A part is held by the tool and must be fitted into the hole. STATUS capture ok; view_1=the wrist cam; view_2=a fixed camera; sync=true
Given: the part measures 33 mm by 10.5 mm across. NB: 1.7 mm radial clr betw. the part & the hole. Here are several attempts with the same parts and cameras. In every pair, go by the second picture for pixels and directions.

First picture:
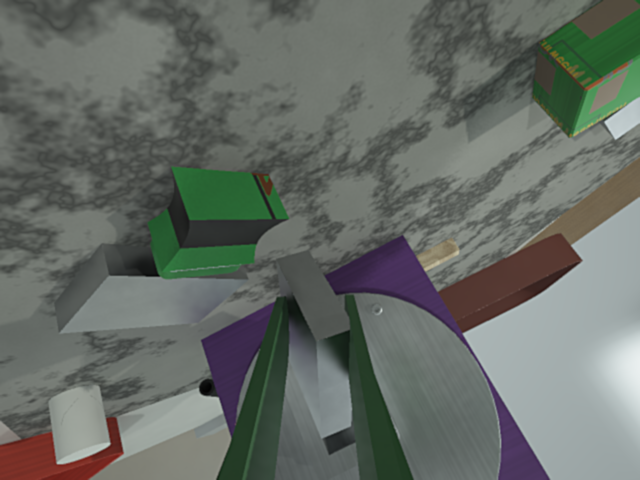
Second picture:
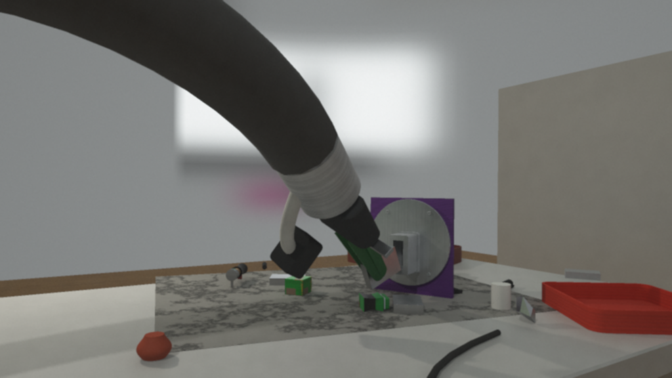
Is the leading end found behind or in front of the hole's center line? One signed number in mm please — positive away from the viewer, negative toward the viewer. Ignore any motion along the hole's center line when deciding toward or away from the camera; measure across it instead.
1.0

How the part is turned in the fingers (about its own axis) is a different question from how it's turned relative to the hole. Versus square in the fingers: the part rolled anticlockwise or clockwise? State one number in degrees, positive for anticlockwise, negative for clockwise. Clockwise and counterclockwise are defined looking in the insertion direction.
21.4

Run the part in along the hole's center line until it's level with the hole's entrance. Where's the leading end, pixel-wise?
[397, 256]

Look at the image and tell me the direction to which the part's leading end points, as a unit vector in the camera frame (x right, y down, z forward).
[0.76, -0.38, 0.52]

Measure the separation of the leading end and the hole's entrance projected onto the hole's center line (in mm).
8.4 mm

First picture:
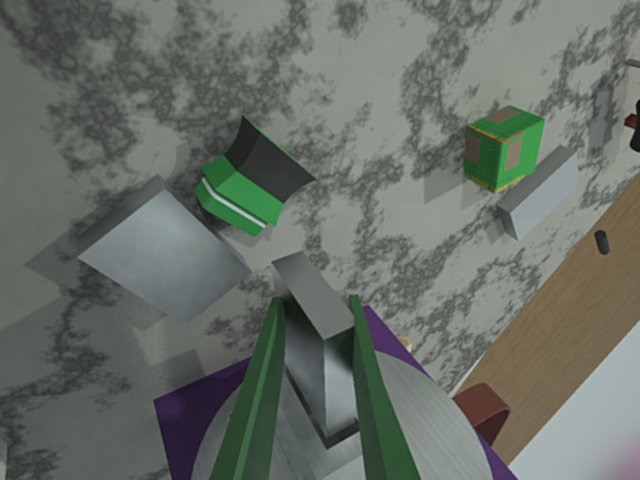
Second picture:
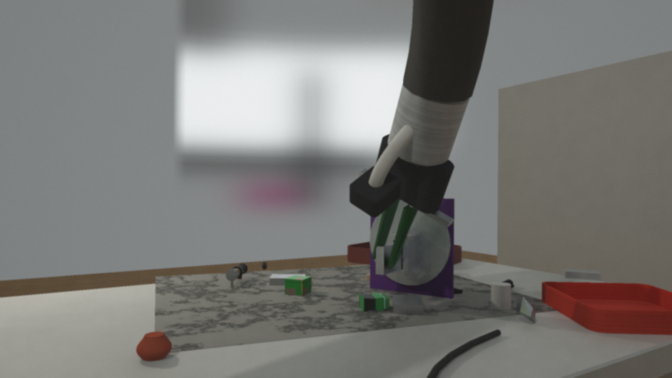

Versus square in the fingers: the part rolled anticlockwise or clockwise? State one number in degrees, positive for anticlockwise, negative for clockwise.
27.7

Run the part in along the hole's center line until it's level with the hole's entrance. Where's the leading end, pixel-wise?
[398, 255]

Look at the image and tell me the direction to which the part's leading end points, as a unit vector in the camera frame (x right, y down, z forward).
[0.53, 0.01, 0.85]

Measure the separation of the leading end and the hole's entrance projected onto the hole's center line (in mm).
1.5 mm

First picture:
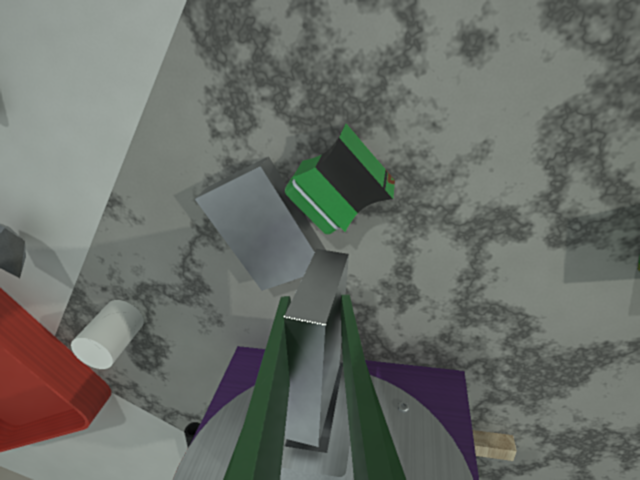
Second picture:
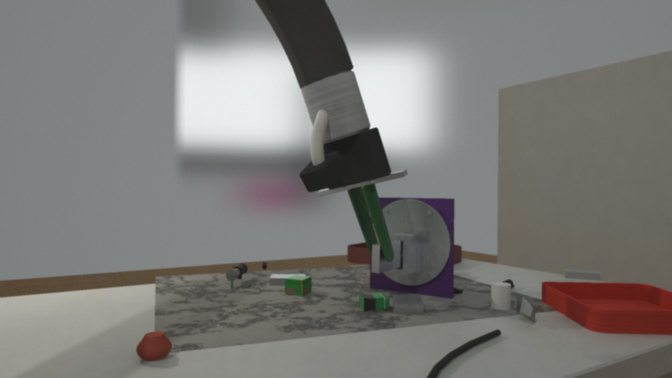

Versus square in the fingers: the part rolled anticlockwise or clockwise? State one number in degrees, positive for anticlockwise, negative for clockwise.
-14.2

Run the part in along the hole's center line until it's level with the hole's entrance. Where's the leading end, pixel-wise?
[397, 253]

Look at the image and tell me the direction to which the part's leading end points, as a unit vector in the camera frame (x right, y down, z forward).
[0.60, -0.02, 0.80]

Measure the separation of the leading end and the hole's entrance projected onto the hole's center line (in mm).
3.9 mm
